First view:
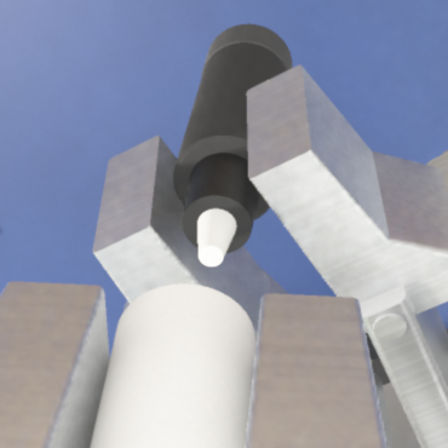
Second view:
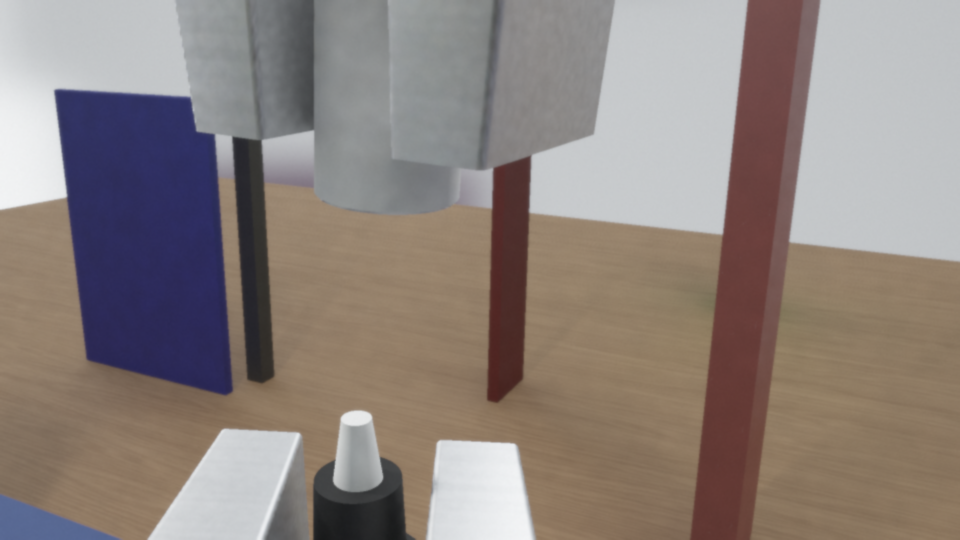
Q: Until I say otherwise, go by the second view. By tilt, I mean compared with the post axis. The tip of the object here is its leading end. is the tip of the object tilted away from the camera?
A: yes
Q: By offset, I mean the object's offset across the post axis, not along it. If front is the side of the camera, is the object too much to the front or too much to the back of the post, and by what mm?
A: Too much to the back, 4.0 mm.
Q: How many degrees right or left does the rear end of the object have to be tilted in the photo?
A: 3° left.
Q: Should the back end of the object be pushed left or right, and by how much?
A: Left, 3°
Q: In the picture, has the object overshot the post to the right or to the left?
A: It has overshot to the right.
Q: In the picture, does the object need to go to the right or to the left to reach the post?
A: It needs to go to the left.
